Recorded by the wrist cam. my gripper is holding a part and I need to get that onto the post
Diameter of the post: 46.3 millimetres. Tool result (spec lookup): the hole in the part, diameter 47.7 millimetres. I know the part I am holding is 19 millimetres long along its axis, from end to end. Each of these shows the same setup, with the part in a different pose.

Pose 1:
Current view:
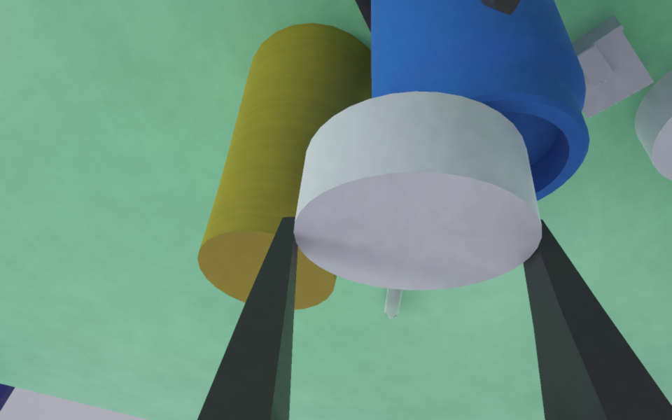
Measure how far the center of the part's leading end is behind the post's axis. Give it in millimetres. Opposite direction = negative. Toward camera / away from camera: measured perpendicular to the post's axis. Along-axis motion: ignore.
-5.6

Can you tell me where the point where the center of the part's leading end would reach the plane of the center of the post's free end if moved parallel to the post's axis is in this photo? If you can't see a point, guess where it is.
(410, 165)

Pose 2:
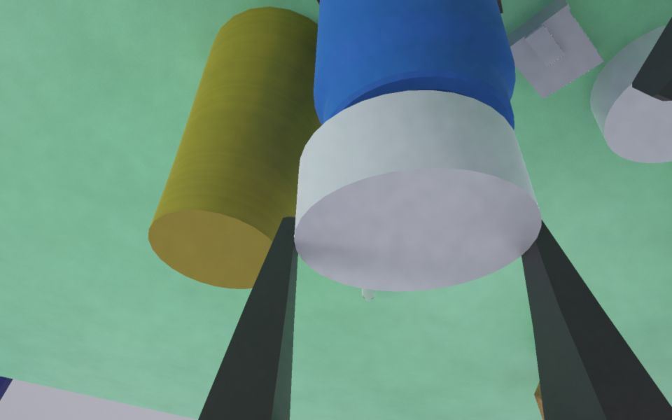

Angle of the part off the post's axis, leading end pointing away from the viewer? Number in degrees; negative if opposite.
3

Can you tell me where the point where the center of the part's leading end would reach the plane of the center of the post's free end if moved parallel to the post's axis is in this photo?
(403, 147)

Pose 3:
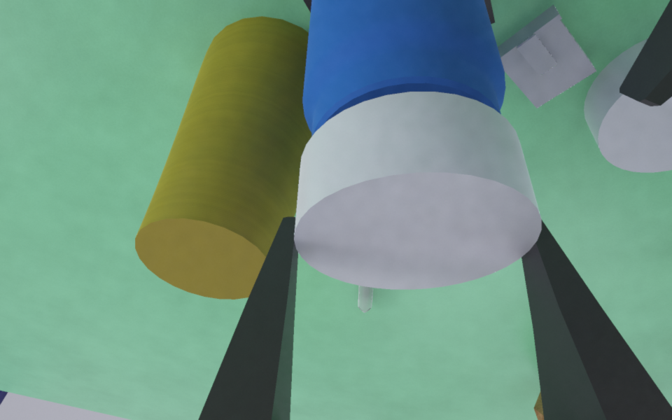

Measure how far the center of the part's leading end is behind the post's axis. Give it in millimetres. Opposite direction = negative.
0.0

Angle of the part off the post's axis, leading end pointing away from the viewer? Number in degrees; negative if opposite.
0

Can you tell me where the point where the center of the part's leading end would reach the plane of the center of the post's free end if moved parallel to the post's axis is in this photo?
(405, 154)

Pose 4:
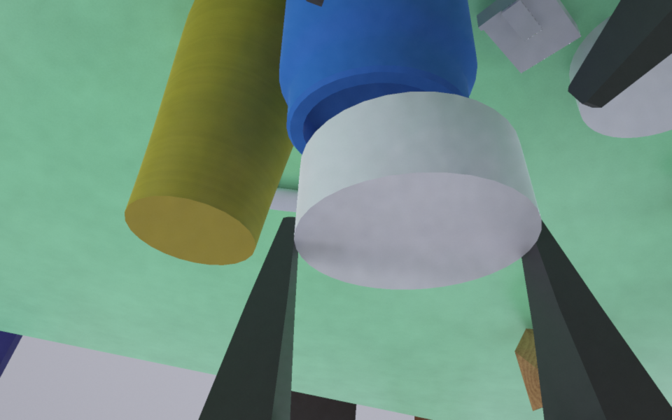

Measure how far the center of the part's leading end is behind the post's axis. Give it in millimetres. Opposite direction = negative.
-1.0

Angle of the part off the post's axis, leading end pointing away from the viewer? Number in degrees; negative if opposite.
7

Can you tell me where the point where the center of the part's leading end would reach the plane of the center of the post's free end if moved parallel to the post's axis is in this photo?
(404, 130)

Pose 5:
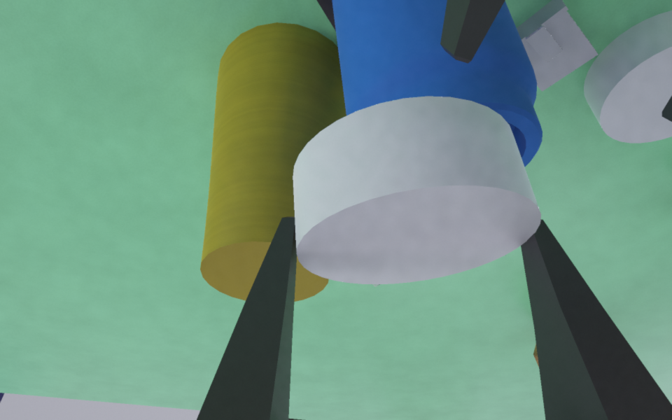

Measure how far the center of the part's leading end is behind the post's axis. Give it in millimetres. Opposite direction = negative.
-15.3

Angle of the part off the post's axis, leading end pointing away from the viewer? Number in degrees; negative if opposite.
0

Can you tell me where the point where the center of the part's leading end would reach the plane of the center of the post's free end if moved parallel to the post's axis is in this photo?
(395, 144)

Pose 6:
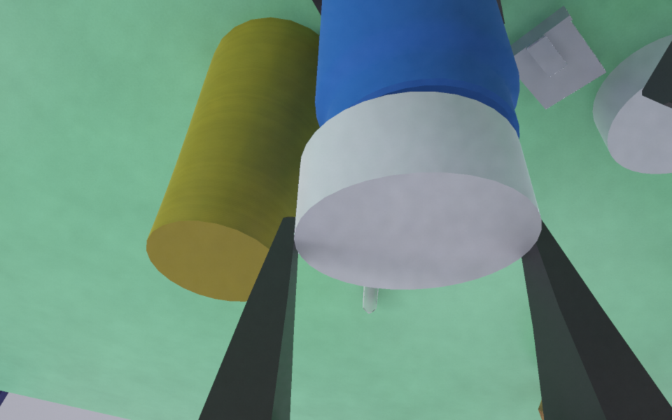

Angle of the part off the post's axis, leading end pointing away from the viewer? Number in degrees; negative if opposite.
0

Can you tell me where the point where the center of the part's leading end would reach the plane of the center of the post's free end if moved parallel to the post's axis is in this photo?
(405, 156)

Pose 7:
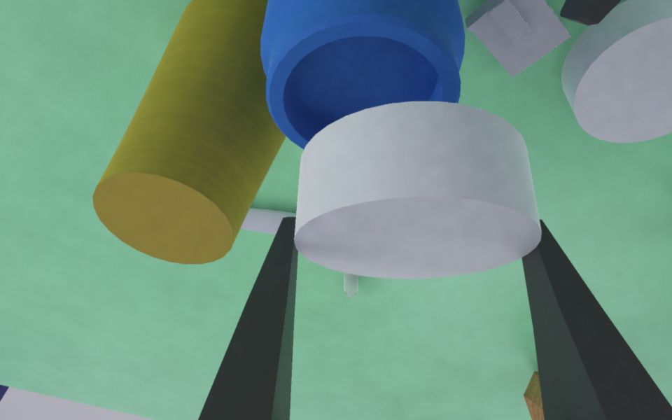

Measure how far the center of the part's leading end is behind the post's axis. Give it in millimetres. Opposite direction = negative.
7.5

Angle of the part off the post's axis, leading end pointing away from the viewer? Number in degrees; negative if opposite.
-8

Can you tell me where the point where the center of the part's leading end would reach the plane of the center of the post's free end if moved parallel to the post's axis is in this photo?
(404, 124)
